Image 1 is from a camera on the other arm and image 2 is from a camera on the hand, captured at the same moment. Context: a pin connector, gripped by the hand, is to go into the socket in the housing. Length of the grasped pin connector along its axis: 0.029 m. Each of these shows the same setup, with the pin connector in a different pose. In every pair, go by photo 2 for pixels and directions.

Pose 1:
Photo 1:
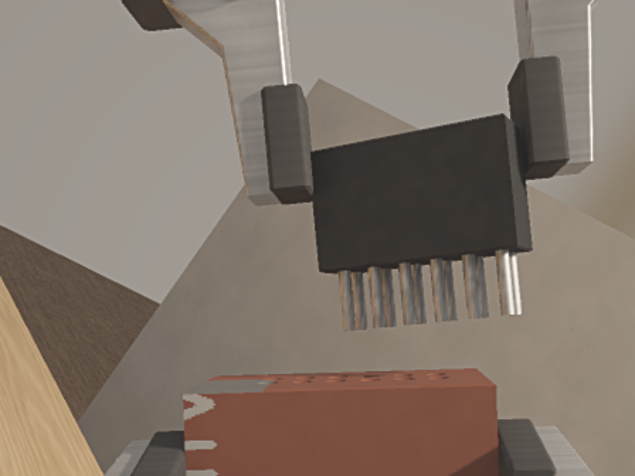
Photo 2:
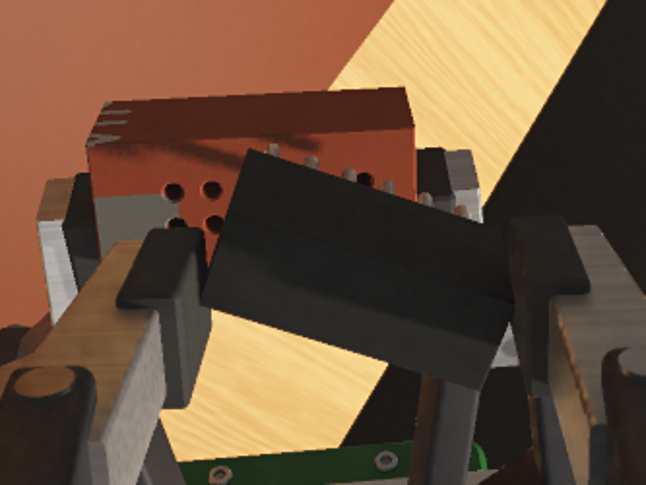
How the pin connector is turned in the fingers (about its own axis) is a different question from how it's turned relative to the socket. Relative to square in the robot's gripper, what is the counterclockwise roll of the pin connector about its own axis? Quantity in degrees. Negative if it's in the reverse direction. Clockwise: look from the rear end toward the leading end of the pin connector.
-21
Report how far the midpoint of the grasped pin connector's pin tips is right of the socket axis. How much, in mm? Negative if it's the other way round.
12.1
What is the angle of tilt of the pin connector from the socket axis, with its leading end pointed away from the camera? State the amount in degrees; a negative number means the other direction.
3
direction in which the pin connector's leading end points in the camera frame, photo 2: [-0.02, -0.28, 0.96]

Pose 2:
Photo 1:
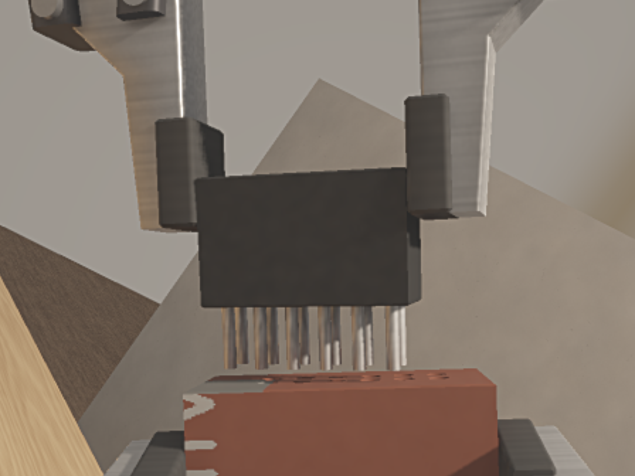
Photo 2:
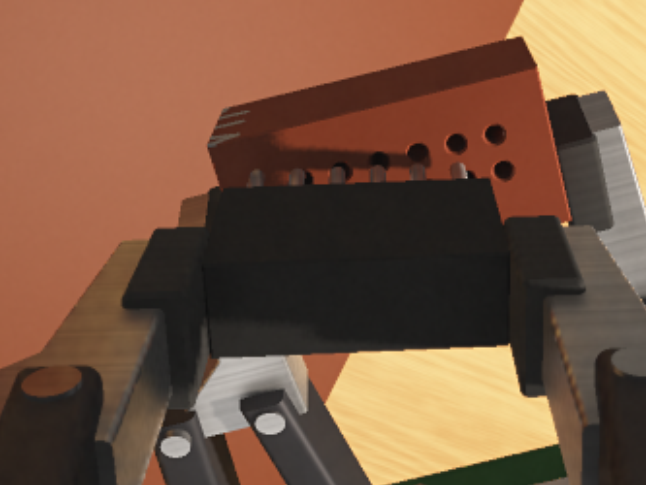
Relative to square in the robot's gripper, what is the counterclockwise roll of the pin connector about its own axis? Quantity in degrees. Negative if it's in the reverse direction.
0
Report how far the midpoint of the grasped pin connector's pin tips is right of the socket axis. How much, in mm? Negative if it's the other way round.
-5.7
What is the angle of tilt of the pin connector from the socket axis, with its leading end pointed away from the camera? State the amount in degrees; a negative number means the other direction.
-3
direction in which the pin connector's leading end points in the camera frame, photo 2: [-0.04, -0.33, 0.94]

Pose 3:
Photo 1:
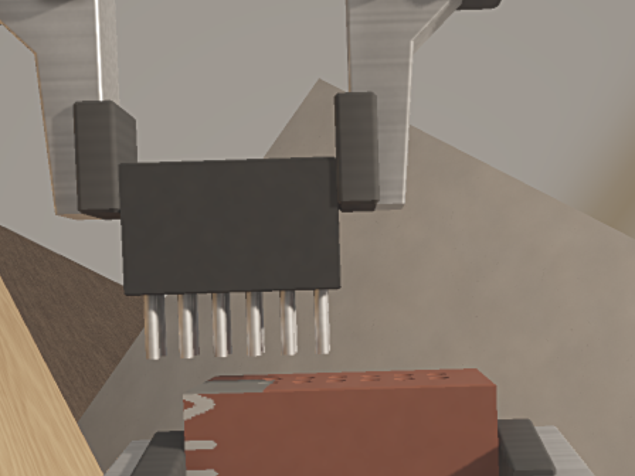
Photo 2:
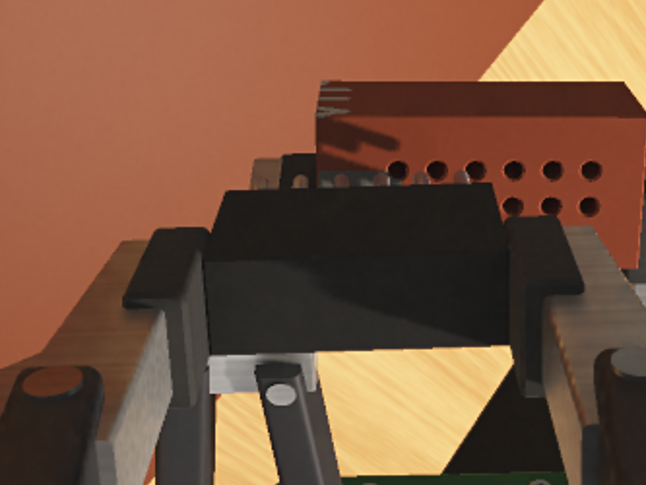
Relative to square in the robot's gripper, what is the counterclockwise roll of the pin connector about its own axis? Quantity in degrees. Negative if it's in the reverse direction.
0
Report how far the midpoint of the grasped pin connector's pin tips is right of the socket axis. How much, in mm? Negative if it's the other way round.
-17.1
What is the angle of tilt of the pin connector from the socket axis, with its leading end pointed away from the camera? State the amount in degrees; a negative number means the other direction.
0
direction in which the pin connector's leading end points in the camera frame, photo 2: [-0.02, -0.28, 0.96]
